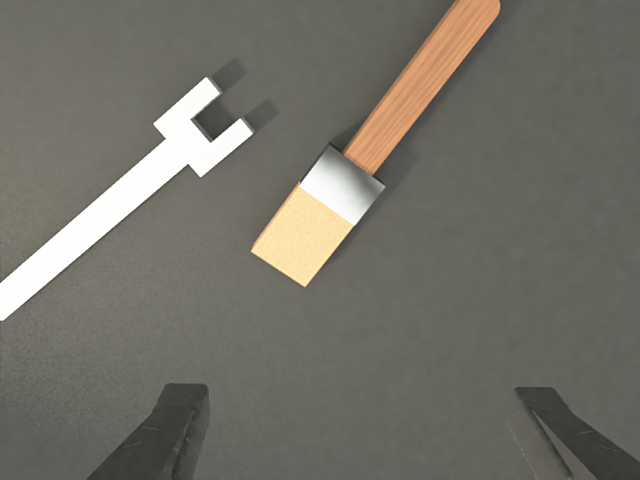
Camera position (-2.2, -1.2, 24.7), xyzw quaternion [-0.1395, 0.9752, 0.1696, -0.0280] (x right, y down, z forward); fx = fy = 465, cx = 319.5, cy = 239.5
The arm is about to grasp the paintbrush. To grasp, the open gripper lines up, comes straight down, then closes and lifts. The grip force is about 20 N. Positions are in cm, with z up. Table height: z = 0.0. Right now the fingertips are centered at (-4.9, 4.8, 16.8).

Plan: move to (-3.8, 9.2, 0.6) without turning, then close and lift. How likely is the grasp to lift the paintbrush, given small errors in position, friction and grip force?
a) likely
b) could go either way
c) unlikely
c

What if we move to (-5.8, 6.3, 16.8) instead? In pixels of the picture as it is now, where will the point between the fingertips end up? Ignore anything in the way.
(379, 466)

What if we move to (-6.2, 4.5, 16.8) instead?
(423, 406)
